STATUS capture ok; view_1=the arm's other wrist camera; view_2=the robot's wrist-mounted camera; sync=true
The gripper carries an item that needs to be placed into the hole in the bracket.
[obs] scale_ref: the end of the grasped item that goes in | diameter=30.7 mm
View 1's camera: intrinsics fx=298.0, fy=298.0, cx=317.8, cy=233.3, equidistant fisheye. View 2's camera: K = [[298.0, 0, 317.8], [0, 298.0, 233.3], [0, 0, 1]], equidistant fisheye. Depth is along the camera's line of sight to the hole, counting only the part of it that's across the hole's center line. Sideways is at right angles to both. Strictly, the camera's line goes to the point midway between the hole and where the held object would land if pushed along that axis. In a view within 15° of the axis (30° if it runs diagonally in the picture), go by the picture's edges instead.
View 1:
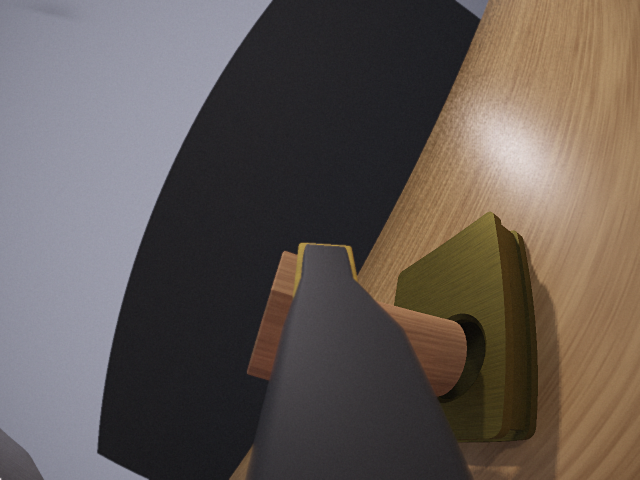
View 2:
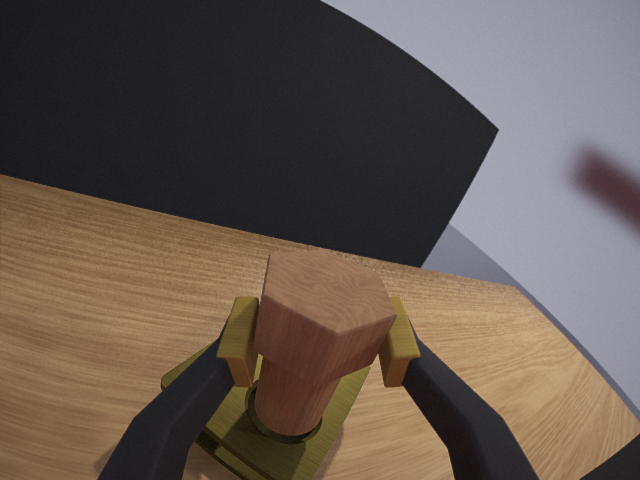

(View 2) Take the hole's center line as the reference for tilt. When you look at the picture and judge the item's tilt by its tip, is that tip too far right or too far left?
The tip is too far right.
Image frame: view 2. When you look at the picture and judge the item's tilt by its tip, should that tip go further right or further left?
The tip should go further left.
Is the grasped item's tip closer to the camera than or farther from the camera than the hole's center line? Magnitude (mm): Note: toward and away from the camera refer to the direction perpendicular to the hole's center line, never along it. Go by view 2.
Closer, 2 mm
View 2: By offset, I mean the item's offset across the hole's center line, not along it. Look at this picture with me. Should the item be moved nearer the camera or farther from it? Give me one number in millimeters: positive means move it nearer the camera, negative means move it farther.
-2 mm
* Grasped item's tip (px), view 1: [441, 358]
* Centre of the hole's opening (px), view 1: [449, 357]
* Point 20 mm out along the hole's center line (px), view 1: [413, 344]
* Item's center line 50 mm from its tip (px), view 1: [320, 331]
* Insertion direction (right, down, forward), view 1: [0.88, 0.45, 0.17]
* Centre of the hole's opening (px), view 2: [284, 407]
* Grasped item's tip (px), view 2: [288, 406]
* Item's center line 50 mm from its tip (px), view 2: [314, 330]
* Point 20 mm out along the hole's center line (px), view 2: [300, 386]
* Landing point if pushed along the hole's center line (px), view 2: [284, 411]
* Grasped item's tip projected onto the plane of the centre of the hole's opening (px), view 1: [450, 361]
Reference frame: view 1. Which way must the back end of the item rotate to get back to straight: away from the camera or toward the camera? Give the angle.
Toward the camera, 7°
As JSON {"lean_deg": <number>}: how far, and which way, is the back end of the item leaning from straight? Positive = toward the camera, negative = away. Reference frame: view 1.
{"lean_deg": -7}
